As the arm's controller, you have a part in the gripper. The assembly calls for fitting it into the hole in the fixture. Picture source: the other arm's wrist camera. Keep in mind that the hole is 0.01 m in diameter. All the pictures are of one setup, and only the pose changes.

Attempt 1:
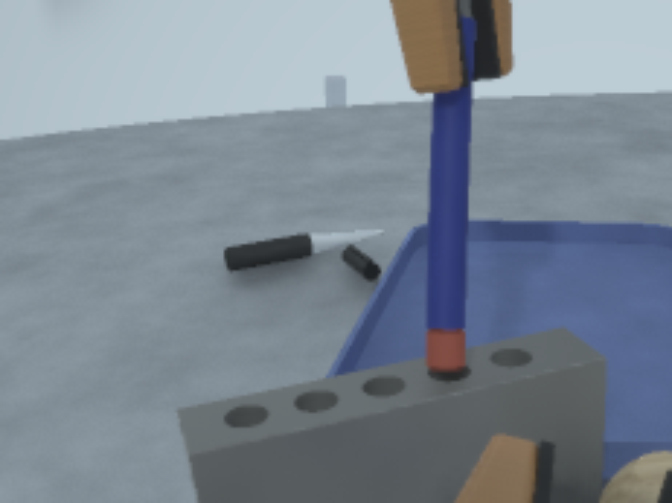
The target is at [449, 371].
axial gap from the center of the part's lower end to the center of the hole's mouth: 2 mm

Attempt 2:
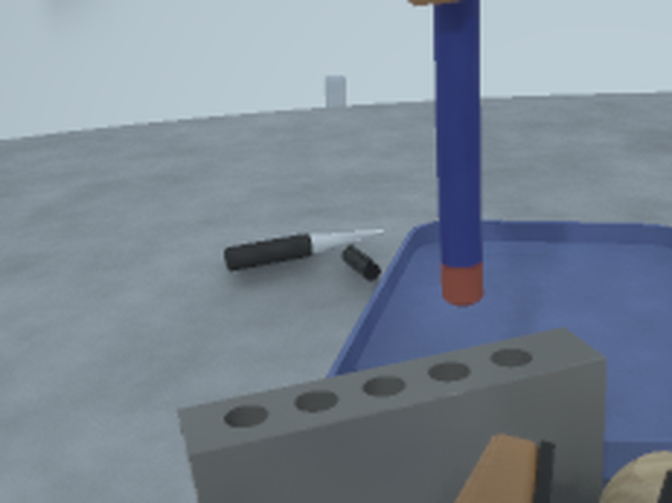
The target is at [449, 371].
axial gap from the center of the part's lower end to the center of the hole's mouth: 21 mm

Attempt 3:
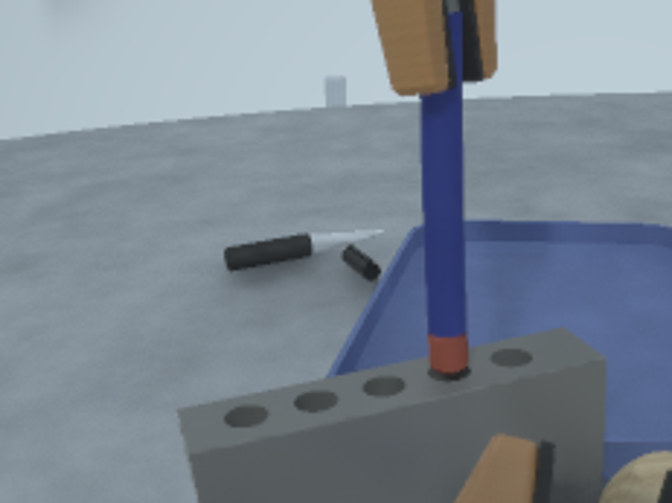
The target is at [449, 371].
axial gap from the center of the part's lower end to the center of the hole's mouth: 1 mm

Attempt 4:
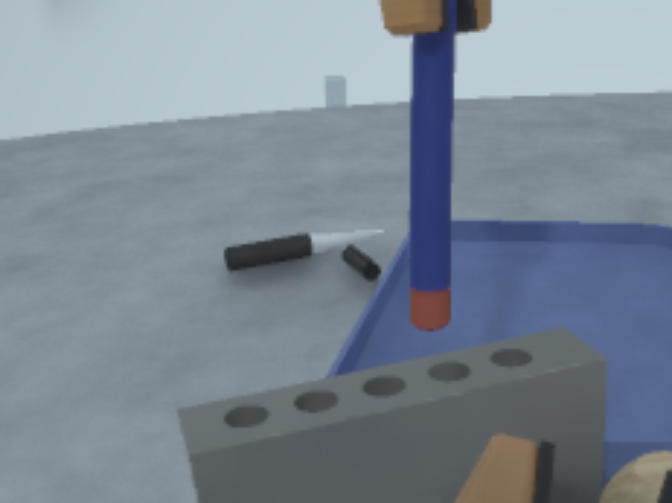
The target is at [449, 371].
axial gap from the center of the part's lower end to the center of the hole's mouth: 12 mm

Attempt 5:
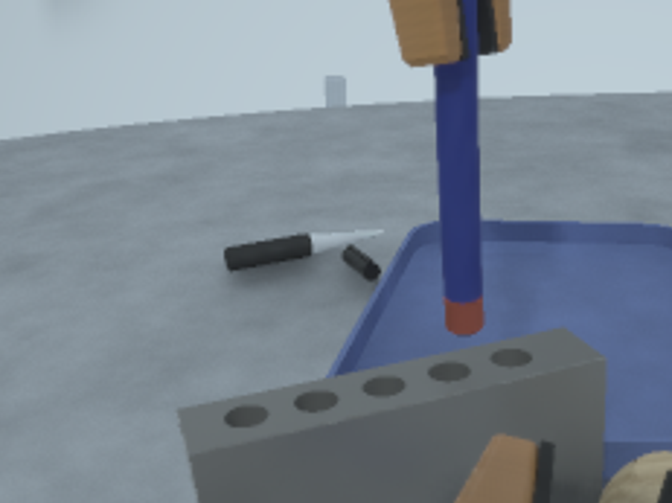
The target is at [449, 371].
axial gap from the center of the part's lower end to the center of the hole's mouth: 8 mm

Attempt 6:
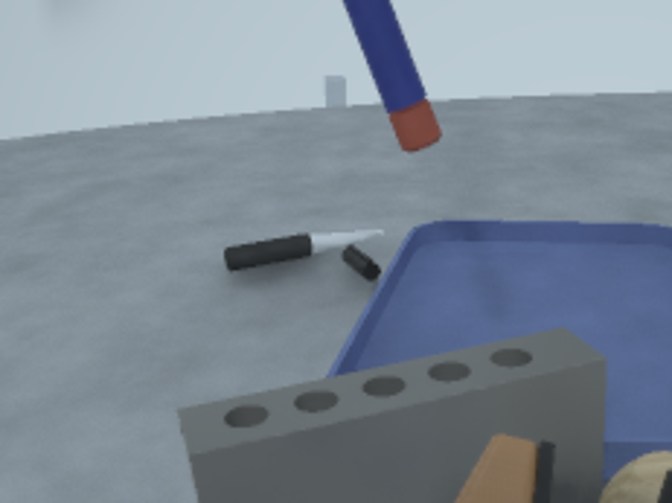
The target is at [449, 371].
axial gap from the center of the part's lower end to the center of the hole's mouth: 53 mm

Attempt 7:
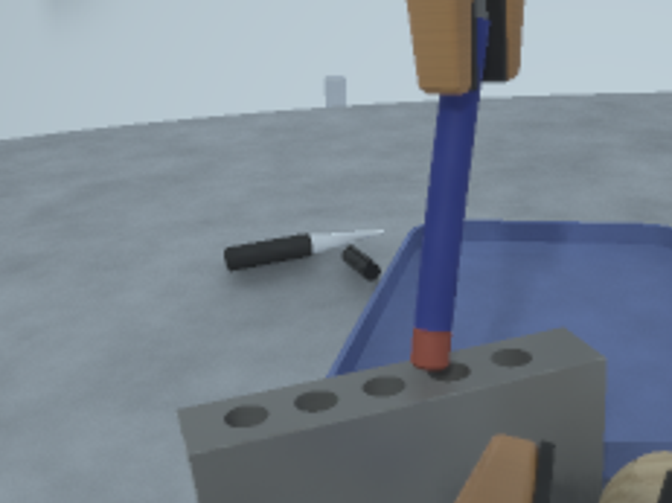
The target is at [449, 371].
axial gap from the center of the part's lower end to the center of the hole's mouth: 1 mm

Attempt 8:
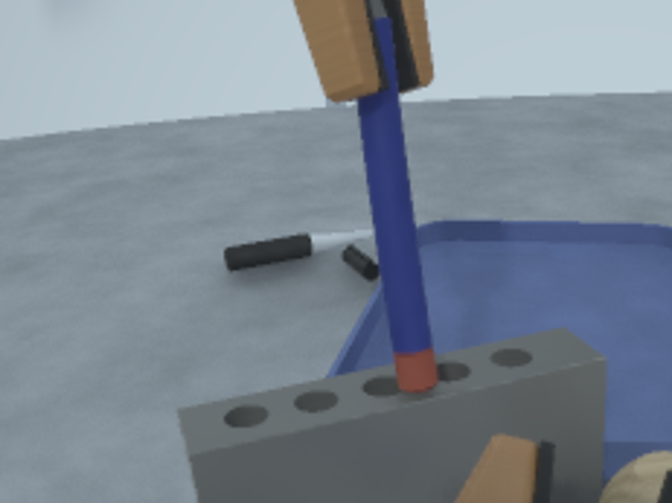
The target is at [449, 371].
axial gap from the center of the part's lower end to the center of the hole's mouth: 1 mm
